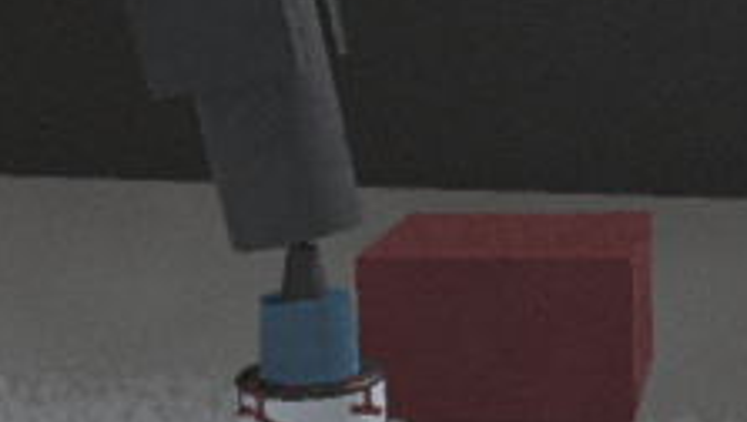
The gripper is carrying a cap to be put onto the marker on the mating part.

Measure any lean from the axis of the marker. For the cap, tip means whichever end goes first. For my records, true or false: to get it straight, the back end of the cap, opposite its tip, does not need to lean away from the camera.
True
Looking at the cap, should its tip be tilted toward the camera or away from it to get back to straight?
away
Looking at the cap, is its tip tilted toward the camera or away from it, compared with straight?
toward
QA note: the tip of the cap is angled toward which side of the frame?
Right
